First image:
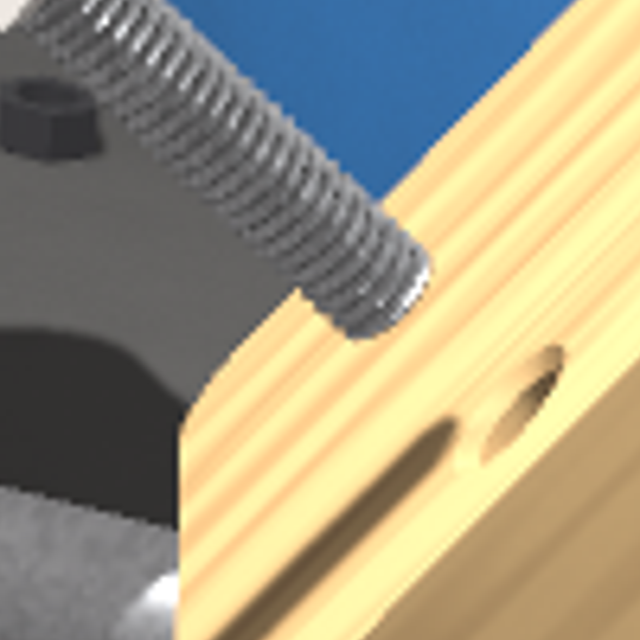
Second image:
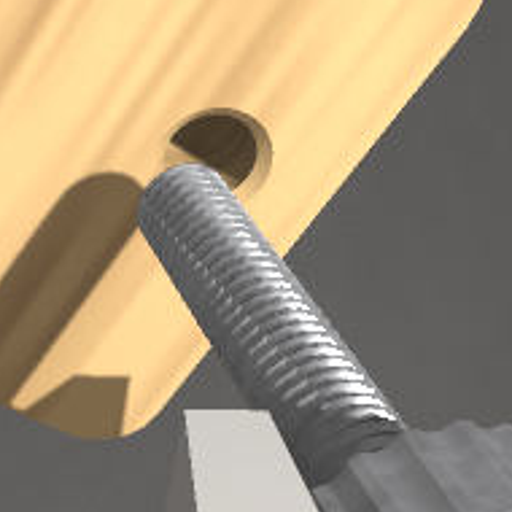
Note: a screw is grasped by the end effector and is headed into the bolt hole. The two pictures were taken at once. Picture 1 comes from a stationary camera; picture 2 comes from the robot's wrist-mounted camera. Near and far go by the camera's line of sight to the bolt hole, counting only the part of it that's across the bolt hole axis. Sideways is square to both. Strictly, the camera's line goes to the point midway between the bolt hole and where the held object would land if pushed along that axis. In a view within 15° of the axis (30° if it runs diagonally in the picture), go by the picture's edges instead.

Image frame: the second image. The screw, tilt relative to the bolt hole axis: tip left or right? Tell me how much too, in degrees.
left, 10°
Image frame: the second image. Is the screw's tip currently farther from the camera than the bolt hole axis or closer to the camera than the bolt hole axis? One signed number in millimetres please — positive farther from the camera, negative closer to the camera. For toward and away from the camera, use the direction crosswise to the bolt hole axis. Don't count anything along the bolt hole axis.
-3.1
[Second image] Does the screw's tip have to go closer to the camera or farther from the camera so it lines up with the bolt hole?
farther
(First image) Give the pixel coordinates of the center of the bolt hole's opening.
(509, 408)
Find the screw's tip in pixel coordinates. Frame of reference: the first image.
(389, 297)
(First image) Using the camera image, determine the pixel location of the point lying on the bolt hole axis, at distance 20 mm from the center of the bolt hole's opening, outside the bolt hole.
(274, 209)
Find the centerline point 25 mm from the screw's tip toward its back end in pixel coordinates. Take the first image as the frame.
(128, 47)
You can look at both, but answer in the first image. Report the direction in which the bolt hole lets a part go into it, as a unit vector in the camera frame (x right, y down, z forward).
[0.76, 0.65, 0.07]
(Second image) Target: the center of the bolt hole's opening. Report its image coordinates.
(212, 163)
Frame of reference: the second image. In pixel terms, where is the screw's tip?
(180, 204)
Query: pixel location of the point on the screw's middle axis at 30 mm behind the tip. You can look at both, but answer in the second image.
(329, 424)
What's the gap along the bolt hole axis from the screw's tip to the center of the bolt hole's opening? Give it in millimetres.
9.4 mm
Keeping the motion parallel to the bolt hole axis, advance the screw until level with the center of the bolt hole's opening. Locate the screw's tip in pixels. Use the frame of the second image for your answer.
(164, 148)
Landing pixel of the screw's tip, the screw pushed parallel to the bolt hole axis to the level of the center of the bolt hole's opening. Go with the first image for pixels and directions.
(497, 389)
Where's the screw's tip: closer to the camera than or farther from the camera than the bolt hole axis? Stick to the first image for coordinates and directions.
farther
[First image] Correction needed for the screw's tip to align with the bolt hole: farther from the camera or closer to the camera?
closer
